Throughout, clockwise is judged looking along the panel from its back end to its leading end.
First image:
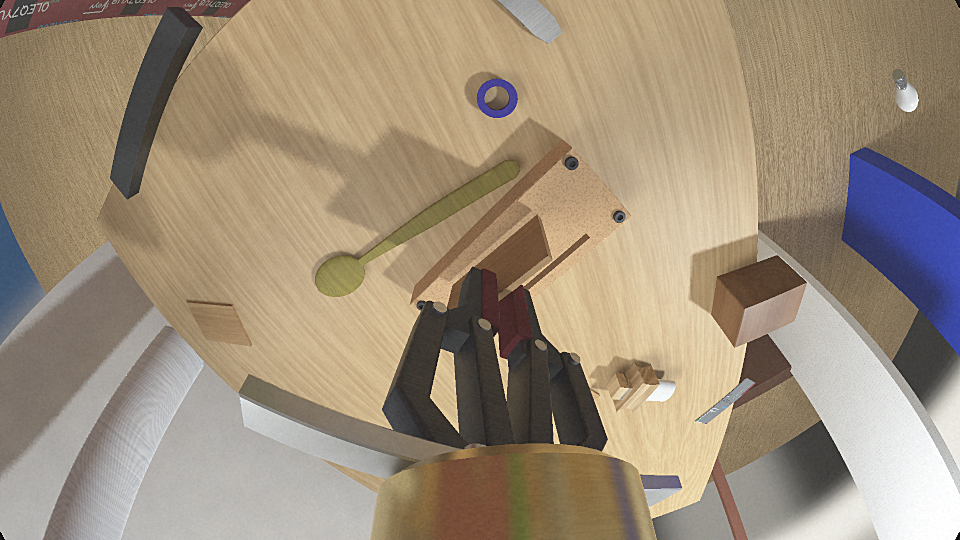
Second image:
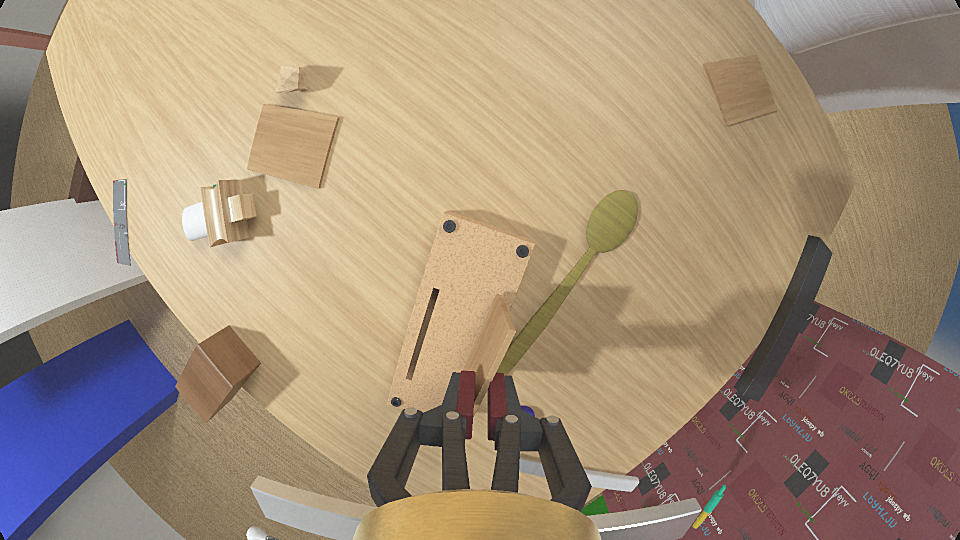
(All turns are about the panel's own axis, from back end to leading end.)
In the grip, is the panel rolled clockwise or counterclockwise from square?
clockwise
